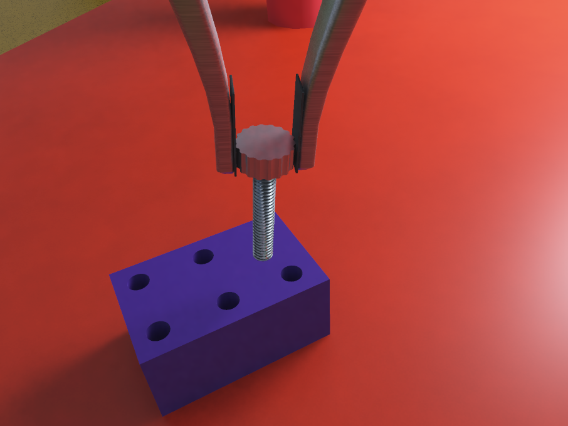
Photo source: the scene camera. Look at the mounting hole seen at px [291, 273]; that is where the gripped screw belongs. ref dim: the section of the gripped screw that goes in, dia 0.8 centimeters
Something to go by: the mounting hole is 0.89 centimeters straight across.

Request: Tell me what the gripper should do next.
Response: Swing the gripped screw's rear end 5.8° to the left and 4.2° away from the viewer, pivoting on its leading end. Move the gripped screw 10.6 mm to the right and 0.6 mm away from the viewer. Then guide it straight in.

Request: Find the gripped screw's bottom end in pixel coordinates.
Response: (262, 254)

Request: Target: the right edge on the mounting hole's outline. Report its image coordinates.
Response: (302, 272)

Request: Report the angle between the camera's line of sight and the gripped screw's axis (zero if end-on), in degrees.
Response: 41.3

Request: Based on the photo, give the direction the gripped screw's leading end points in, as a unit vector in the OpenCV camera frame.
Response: [-0.07, 0.72, 0.69]

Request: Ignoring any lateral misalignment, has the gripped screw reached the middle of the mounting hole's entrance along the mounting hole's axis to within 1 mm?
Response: no

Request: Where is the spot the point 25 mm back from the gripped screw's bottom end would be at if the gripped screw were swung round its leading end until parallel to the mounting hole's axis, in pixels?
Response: (256, 204)

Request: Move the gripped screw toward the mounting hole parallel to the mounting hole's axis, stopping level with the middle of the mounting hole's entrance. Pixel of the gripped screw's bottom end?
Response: (265, 277)
